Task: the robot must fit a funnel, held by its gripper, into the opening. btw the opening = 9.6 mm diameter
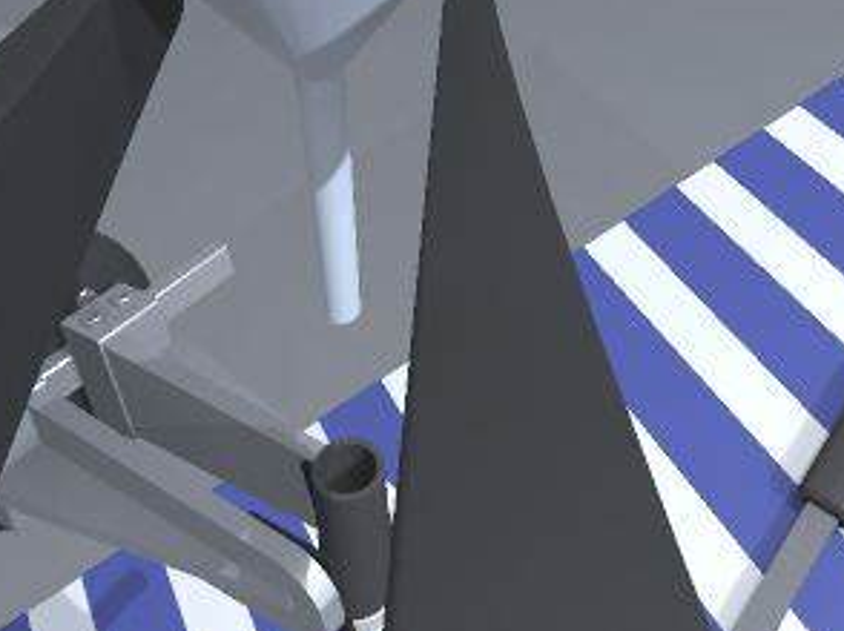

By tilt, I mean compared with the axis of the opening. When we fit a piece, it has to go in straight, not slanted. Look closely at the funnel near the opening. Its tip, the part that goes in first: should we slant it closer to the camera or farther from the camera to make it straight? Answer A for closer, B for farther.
A
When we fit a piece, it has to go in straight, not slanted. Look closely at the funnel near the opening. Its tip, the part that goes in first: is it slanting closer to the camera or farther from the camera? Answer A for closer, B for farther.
B
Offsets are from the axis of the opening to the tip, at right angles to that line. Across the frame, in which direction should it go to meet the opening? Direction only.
left
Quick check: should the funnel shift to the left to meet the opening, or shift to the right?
It should shift to the left.
